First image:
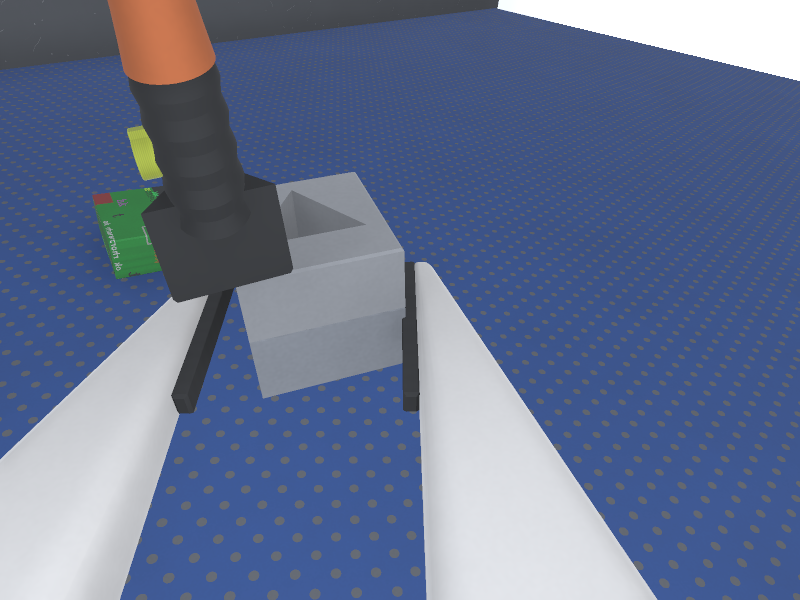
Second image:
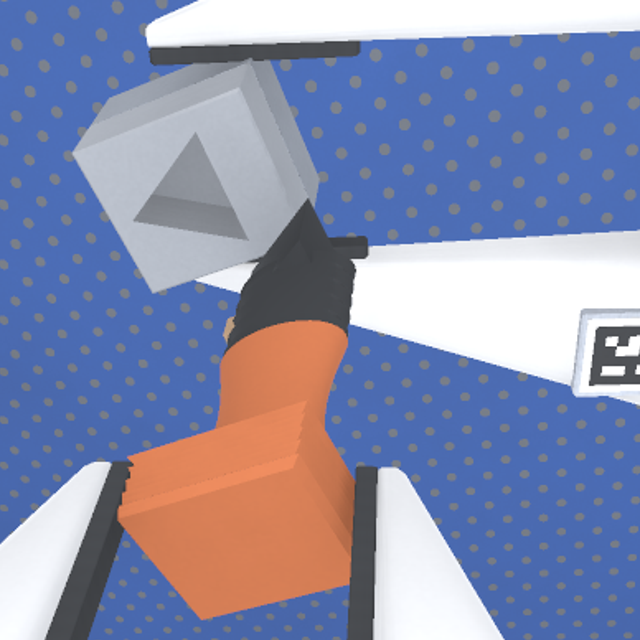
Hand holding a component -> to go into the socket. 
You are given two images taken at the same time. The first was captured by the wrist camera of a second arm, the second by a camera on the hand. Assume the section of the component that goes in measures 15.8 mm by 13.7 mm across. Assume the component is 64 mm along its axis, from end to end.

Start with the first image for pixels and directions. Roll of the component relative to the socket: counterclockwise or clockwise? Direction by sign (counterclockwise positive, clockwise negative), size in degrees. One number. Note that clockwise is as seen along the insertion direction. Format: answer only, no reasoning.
3
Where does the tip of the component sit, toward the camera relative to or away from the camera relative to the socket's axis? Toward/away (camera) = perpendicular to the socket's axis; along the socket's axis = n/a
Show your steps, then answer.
The first image: tip at (231, 270), socket at (303, 219)
The second image: tip at (304, 249), socket at (192, 199)
Let g be the gap along the axis, d the offset away from the first image's camera, and s the offset to the right in the first image
s ≈ -11.8 mm
In the first image it looks -5.9 mm out along the axis: 0.87 g + 0.5 d + 0.03 s = -5.9
In the second image it looks 18.4 mm across the axis (right is positive): -0.72 d - 0.7 s = 18.4
Solving: g = 1.7 mm, d = -14.1 mm
=> toward
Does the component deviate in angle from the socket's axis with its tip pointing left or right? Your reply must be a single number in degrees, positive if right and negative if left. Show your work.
Tip at (231, 270)
30 mm back along its center line: (164, 41)
If it were straight, that would be at (175, 42)
The difference has a component of 11.5 px left
At about 9.76 px/mm, that's 11.5 / 9.76 = 1.2 mm
Its tail end leans asin(1.2 / 30) = 2° that way, so its tip points right
=> 2
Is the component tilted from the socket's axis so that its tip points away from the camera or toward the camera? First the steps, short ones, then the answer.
If it were straight, the component would be seen about 56° from end-on
It's seen about 58° from end-on
Its tail end leans 58 - 56 = 2° away from the camera, so its tip points toward the camera
=> toward
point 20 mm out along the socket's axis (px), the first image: (286, 96)
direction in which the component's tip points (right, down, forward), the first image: [0.07, 0.79, 0.61]
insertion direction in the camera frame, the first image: [0.02, 0.78, 0.62]
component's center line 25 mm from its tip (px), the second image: (285, 342)
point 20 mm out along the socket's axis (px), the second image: (166, 262)
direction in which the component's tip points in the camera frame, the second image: [0.07, -0.69, 0.72]
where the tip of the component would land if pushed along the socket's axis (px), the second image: (305, 243)
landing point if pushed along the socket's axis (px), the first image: (233, 281)
